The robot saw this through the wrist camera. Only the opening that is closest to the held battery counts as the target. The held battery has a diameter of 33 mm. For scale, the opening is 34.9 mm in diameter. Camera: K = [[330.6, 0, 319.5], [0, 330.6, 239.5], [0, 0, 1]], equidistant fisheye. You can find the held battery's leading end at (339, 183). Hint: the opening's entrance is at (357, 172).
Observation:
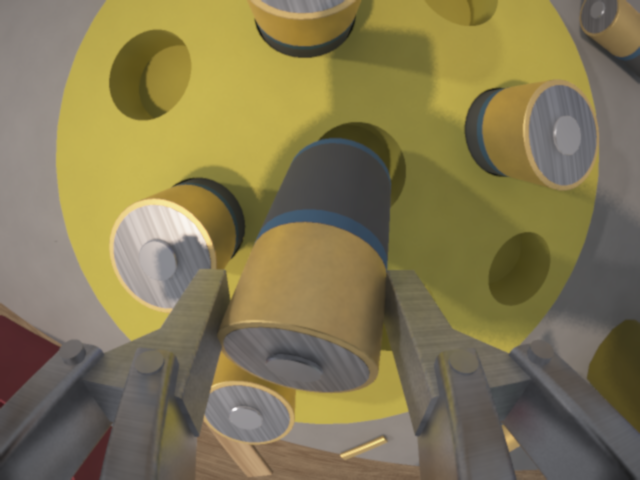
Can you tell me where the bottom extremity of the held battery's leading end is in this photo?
(341, 222)

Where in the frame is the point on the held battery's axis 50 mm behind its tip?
(306, 319)

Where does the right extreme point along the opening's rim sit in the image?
(406, 173)

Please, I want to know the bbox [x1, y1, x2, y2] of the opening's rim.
[306, 122, 405, 221]

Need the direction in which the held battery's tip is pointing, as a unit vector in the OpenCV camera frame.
[0.18, -0.70, 0.69]

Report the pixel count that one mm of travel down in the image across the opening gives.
2.9

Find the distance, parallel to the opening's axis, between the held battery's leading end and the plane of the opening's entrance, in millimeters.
Hard to tell when looking along the axis: roughly 6 to 18 mm. A look from the side would settle it.

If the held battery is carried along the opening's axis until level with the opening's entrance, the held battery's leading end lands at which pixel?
(336, 180)

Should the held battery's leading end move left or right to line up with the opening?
right

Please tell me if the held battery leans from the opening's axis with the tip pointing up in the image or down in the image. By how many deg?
up, 27.7°

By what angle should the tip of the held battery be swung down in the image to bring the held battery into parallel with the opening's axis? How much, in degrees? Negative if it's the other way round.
27.7

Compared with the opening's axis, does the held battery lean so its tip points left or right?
right

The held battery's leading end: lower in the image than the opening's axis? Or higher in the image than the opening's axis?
lower

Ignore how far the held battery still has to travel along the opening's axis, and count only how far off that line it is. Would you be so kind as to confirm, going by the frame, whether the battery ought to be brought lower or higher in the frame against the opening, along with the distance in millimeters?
Higher, 2.8 mm
